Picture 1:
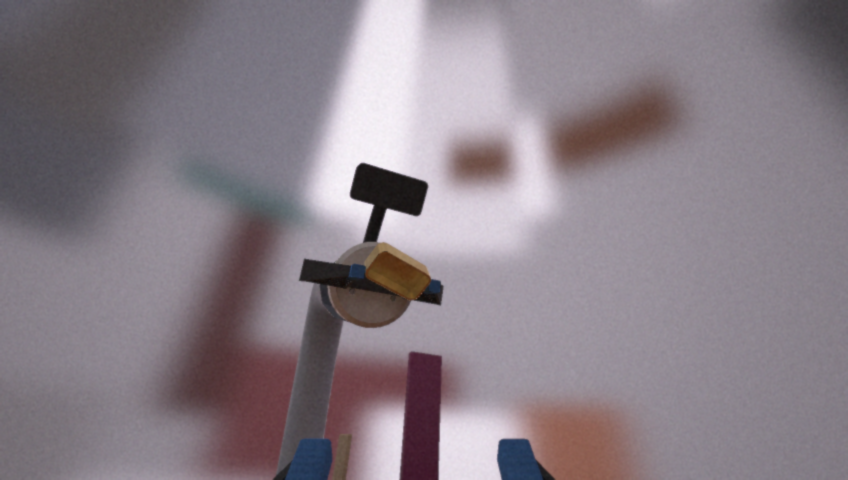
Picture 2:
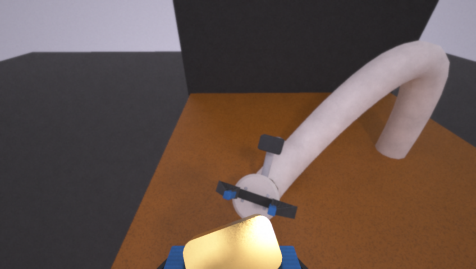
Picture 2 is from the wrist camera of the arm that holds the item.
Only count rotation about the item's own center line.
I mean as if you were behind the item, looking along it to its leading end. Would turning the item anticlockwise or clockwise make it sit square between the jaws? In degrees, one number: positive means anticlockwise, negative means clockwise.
-18.6
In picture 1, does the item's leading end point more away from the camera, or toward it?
toward
